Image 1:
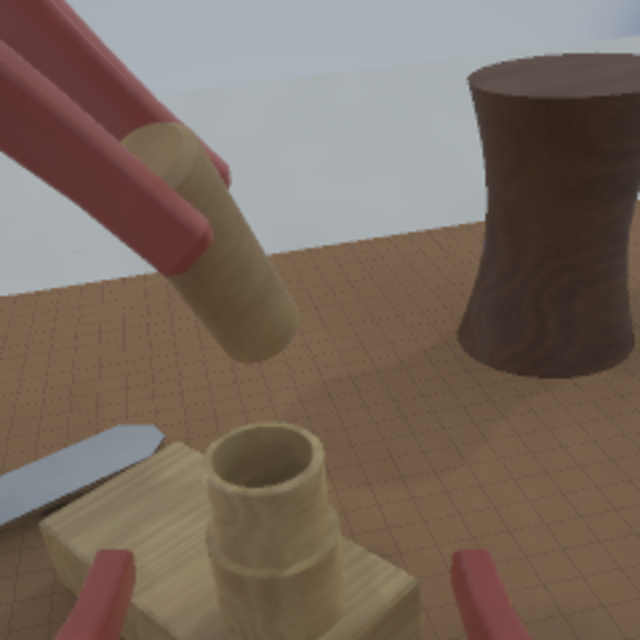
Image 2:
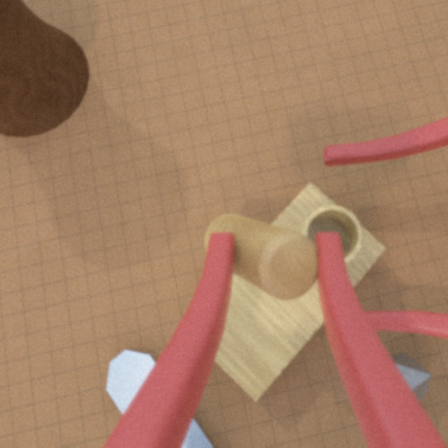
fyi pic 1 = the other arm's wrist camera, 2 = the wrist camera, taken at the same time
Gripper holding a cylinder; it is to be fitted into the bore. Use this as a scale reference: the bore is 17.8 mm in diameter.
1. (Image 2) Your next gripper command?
Swing the cylinder's back end 25° left and 15° toward the top of the picture, pivoting on its tip. Move the cylinder 36 mm right and 2 mm toward the top of the picture. Then push it straight in.
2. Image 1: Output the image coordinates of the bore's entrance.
(262, 455)
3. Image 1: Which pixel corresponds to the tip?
(262, 332)
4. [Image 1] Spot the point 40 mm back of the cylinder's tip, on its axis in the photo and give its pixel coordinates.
(168, 194)
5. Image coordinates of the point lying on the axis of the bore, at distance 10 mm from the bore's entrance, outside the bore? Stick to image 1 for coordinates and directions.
(255, 406)
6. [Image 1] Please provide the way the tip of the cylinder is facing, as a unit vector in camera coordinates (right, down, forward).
[0.35, 0.43, 0.83]
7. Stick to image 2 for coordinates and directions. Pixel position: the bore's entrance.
(332, 235)
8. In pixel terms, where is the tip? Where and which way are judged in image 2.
(227, 238)
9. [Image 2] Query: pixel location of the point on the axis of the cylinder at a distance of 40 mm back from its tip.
(279, 261)
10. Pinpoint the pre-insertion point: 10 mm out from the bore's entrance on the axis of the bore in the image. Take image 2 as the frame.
(335, 231)
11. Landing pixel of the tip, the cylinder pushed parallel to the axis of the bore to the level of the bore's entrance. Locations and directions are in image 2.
(228, 240)
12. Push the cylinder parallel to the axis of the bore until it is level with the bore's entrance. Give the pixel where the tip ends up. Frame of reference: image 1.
(265, 354)
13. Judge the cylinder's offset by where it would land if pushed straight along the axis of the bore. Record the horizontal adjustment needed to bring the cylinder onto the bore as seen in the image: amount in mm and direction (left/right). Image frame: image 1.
3 mm left
